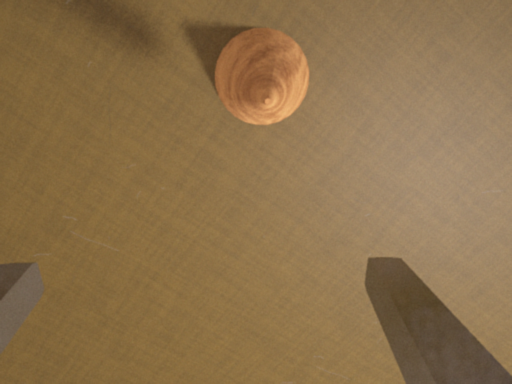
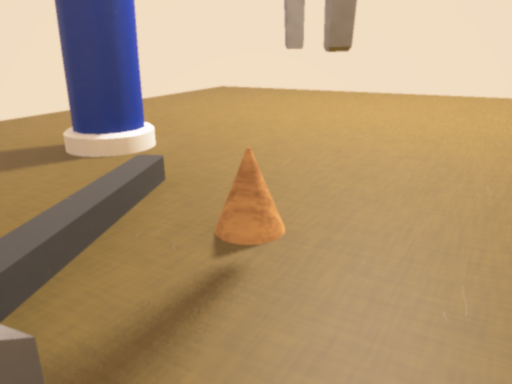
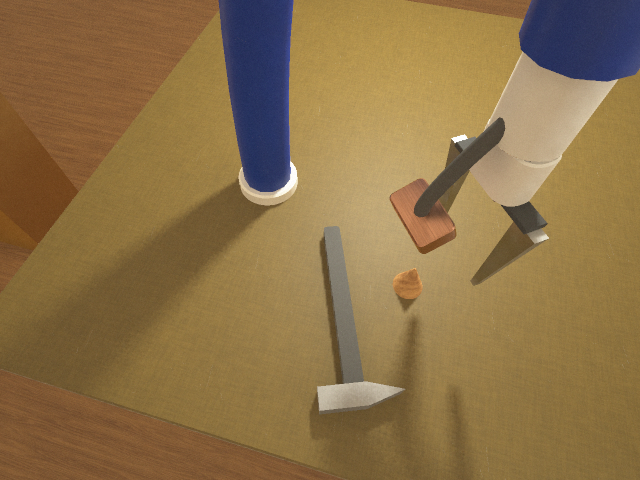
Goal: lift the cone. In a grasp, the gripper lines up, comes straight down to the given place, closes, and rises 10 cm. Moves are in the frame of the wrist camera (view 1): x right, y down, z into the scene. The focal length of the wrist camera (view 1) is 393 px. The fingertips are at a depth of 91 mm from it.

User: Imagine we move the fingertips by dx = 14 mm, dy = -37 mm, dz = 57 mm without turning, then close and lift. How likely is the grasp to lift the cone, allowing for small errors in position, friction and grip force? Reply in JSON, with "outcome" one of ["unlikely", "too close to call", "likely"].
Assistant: {"outcome": "unlikely"}

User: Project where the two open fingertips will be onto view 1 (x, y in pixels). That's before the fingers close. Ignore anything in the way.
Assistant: [160, 143] and [359, 141]

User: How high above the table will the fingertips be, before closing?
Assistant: 31 mm

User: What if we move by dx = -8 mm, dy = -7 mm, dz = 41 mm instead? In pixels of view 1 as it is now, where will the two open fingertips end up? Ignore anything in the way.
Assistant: [83, 227] and [308, 224]

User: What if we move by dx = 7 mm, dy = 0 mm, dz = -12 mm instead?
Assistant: [42, 288] and [416, 282]

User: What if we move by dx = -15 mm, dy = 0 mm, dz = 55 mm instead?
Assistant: [80, 243] and [283, 240]
